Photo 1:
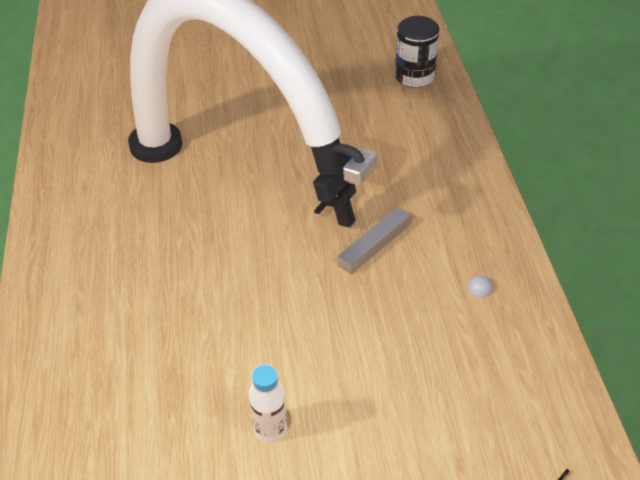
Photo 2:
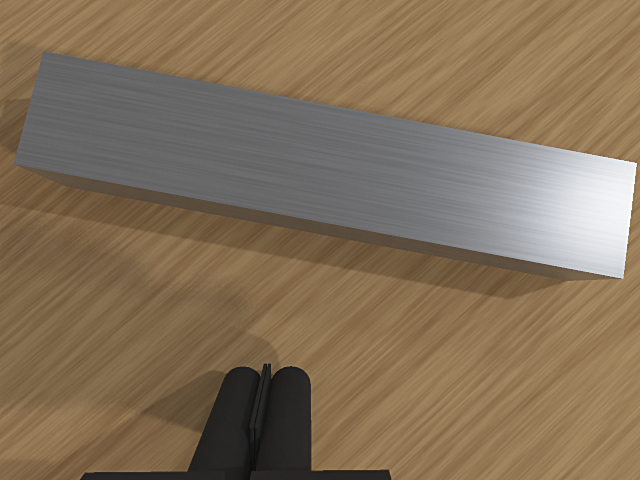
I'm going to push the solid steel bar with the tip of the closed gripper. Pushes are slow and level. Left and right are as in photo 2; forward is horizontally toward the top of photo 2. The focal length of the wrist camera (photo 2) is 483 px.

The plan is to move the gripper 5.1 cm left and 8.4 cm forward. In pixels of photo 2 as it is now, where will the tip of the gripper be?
(78, 81)

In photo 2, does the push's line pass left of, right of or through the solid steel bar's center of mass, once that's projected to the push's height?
Left of it

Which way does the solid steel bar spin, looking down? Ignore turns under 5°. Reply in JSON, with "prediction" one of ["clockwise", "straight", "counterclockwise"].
{"prediction": "clockwise"}
